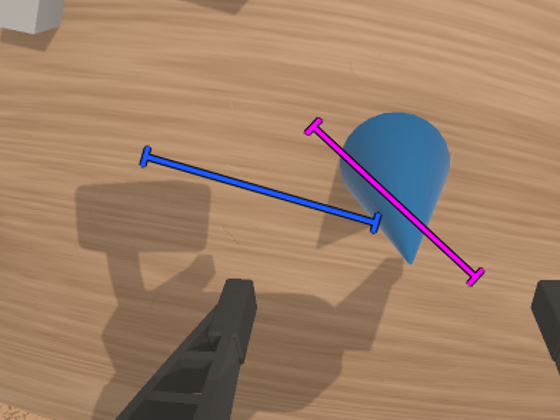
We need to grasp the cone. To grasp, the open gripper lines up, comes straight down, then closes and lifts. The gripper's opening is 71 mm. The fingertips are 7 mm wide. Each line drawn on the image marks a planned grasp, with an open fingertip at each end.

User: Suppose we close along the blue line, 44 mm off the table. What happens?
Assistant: A finger hits the cone on the way in.
